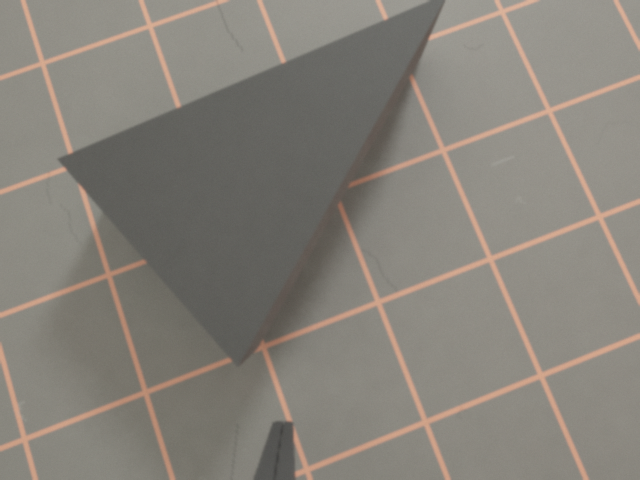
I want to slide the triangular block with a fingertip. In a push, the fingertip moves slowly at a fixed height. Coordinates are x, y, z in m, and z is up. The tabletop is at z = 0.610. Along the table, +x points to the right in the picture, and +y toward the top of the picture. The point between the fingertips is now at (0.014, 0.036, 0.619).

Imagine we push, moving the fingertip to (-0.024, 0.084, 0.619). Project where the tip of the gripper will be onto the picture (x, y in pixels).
(149, 249)

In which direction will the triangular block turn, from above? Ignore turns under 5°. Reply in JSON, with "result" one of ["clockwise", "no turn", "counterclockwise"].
{"result": "no turn"}
